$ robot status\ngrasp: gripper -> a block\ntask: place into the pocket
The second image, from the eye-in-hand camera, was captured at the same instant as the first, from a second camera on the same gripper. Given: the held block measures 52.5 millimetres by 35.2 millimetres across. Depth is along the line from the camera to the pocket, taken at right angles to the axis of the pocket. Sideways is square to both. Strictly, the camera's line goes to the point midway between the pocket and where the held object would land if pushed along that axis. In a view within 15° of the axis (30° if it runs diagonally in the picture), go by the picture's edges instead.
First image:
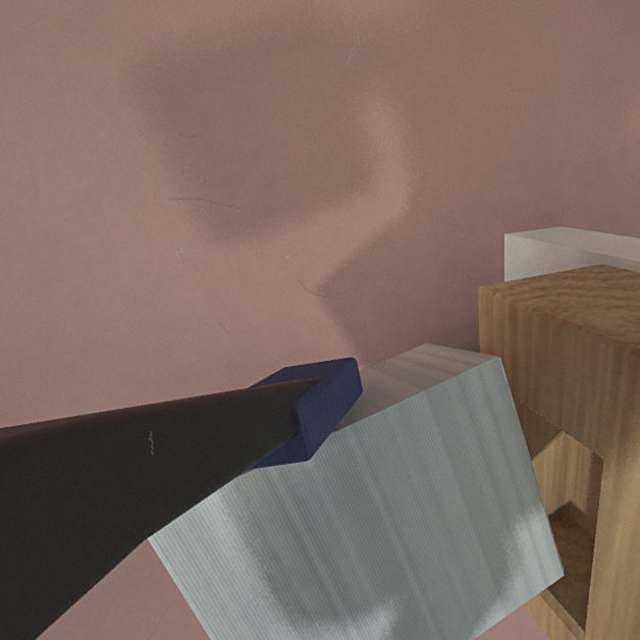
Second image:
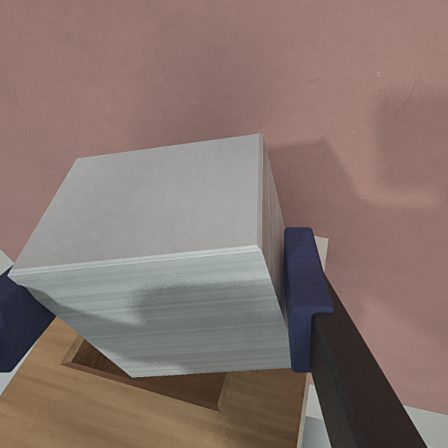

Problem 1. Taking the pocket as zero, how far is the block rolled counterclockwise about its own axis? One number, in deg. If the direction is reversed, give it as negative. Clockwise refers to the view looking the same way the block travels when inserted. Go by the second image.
13

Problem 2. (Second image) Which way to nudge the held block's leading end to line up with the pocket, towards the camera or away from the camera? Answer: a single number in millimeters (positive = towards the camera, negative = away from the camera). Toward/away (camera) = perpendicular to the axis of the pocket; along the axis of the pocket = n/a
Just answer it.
-11

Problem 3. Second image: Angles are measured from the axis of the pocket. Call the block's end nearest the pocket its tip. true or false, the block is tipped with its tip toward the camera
true

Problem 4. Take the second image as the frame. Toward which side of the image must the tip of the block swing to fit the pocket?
Left

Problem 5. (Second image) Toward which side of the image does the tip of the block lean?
Right
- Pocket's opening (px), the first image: [538, 512]
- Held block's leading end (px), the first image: [493, 450]
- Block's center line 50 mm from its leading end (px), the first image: [288, 562]
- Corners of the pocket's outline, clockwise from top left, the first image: [500, 394], [596, 462], [578, 635], [501, 545]
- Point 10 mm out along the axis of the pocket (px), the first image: [506, 526]
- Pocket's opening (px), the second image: [164, 325]
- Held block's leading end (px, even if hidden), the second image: [219, 315]
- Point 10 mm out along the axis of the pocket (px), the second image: [158, 313]
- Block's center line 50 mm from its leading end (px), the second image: [169, 227]
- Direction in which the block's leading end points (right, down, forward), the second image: [0.17, 0.74, 0.64]
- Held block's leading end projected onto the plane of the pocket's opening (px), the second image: [222, 329]
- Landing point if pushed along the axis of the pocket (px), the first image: [532, 436]
